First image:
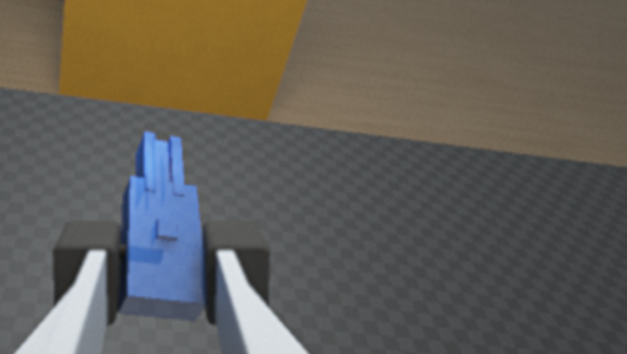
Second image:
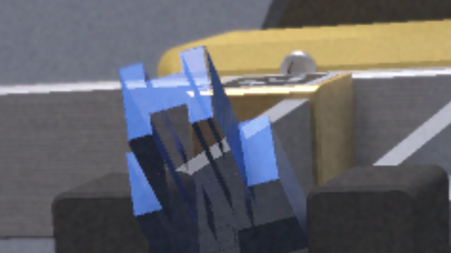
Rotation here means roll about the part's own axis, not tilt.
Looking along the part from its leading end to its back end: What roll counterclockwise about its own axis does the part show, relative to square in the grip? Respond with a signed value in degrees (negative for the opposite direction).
16
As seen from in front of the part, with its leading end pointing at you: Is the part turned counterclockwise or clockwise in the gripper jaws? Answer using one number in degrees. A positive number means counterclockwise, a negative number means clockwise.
16
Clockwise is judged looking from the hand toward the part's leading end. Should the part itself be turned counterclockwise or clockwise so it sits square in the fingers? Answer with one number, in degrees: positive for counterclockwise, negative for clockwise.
16
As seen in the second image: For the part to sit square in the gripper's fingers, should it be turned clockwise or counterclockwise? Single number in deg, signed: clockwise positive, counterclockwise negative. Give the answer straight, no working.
16
